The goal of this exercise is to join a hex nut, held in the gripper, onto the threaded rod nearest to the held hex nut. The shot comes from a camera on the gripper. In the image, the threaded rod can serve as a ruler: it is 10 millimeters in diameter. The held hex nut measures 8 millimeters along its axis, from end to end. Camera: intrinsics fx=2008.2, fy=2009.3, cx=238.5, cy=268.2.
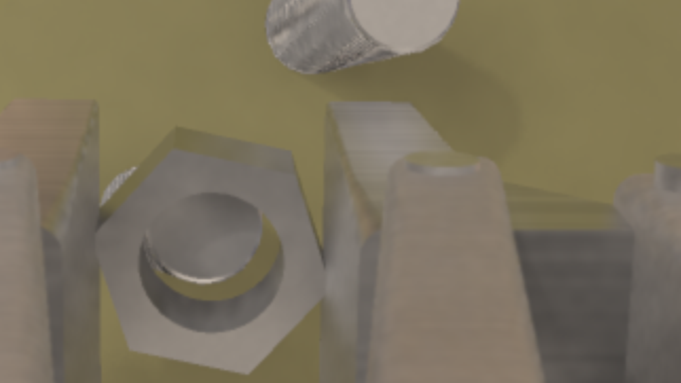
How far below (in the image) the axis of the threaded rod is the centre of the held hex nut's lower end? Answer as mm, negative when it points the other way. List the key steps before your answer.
Leading end at [211, 234], threaded rod at [204, 223]
Gap along the axis ≈ 2.6 mm
Pushed straight on, it lands at [206, 233]
Its miss has a component of 10.4 px toward the bottom of the picture
Scale that way ≈ 12.43 px/mm
Offset = 10.4 / 12.43 = 0.8 mm
=> 0.8
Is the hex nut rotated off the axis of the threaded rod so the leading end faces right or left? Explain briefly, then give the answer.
Leading end at [211, 234]
10 mm back along its center line: [211, 268]
If it were straight, that would be at [232, 238]
The difference has a component of 20.5 px left
At about 13.27 px/mm, that's 20.5 / 13.27 = 1.5 mm
Its back end leans asin(1.5 / 10) = 9° that way, so its leading end points right
=> right
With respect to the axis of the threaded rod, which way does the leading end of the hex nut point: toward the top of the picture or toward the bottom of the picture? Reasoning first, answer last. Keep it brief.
Leading end at [211, 234]
10 mm back along its center line: [211, 268]
If it were straight, that would be at [232, 238]
The difference has a component of 30.6 px toward the bottom of the picture
At about 13.44 px/mm, that's 30.6 / 13.44 = 2.3 mm
Its back end leans asin(2.3 / 10) = 13° that way, so its leading end points toward the top of the picture
=> up
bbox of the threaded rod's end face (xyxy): [145, 163, 263, 282]
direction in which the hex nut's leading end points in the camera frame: [-0.01, -0.27, 0.96]
